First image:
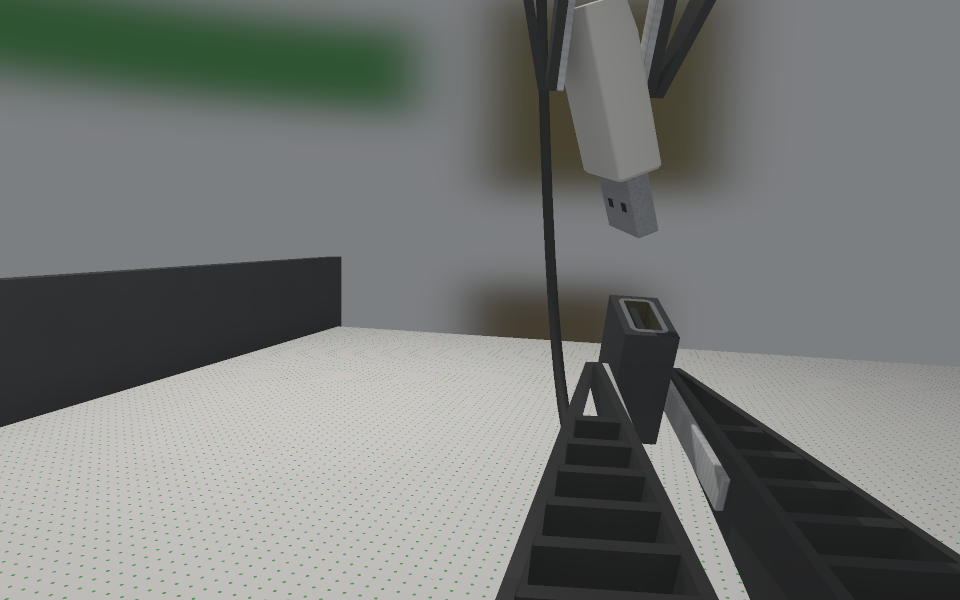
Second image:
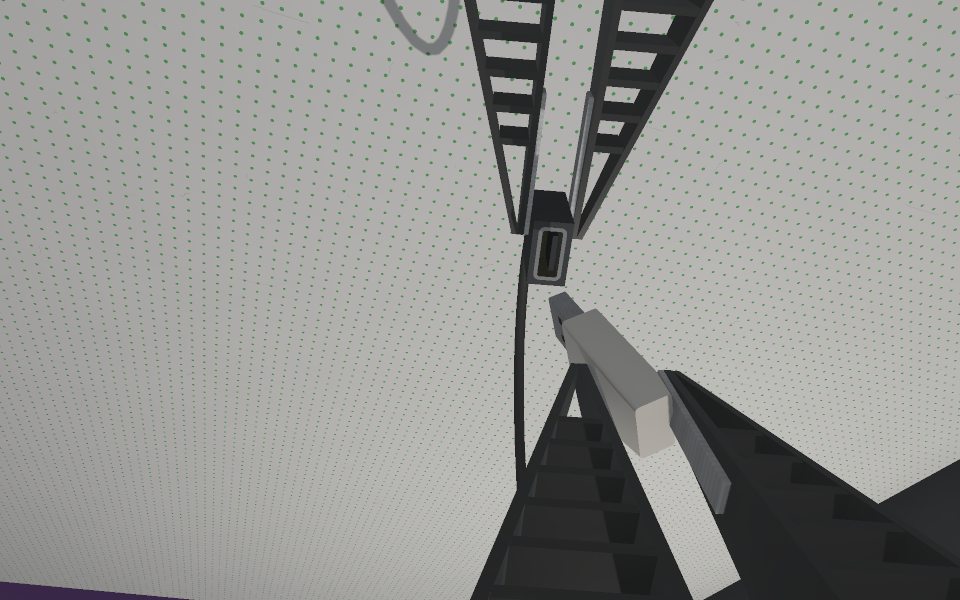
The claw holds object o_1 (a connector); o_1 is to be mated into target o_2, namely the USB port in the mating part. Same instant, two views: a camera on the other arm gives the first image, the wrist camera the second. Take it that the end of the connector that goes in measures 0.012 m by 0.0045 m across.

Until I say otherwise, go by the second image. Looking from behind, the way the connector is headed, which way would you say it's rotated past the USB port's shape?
Counterclockwise.
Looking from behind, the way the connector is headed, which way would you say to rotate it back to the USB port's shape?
Clockwise.
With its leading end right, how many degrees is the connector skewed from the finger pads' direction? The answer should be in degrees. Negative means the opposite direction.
-20.0
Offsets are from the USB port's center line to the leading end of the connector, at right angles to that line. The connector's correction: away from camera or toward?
Toward the camera.
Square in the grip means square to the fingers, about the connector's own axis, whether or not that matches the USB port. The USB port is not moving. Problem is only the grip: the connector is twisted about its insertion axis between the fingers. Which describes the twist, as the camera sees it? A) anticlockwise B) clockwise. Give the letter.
A
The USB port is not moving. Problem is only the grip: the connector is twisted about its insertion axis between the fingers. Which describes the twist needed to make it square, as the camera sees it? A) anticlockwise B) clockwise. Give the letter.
B
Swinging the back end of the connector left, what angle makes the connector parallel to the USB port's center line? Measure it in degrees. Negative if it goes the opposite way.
19.1
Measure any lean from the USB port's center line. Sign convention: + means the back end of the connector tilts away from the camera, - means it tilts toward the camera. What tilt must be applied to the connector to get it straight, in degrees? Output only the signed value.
-6.3
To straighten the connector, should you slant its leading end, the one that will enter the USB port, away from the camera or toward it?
away
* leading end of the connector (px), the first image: [633, 228]
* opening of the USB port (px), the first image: [642, 314]
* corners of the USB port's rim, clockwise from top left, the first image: [623, 300], [648, 302], [663, 330], [635, 328]
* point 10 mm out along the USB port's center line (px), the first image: [651, 267]
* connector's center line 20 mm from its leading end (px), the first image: [612, 128]
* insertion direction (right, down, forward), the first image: [-0.06, 0.91, 0.42]
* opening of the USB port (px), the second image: [549, 254]
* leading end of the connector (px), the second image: [560, 314]
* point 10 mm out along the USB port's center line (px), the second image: [553, 272]
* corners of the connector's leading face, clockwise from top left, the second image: [547, 297], [565, 290], [572, 330], [555, 336]
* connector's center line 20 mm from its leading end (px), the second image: [600, 361]
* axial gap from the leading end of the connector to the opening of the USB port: 15 mm
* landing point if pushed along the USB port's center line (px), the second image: [555, 286]
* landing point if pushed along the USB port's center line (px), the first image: [621, 295]
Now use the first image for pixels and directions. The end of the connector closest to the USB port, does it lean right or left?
It leans right.
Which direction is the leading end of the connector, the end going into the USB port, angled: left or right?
right
